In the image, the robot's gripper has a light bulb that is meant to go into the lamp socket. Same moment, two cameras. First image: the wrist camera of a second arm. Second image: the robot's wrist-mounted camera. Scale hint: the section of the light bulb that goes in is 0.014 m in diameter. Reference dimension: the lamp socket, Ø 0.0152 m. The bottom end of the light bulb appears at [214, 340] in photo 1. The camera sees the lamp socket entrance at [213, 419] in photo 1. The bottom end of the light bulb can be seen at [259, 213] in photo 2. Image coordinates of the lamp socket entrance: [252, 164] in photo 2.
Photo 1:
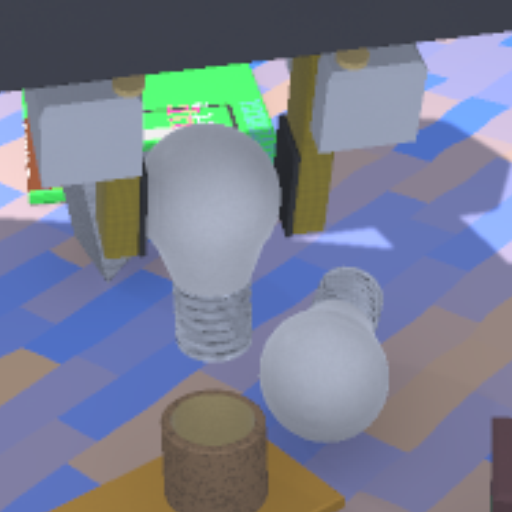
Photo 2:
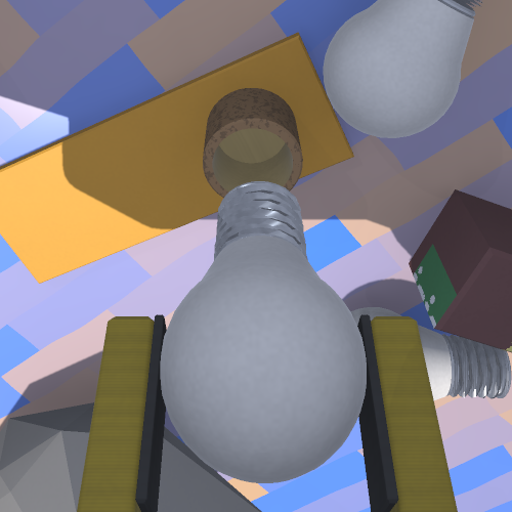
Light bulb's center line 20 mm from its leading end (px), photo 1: [209, 243]
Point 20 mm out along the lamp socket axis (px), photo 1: [208, 322]
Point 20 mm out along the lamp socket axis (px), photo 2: [254, 227]
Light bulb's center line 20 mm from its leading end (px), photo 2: [261, 305]
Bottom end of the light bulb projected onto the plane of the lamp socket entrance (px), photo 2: [257, 164]
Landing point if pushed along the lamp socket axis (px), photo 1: [217, 418]
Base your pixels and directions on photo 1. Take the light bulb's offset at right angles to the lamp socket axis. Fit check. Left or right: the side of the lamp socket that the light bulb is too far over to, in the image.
Right
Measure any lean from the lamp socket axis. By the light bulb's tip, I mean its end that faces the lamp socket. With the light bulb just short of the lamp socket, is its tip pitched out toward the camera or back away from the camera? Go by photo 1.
Back away from the camera
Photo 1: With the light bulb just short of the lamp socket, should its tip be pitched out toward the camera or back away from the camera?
Out toward the camera
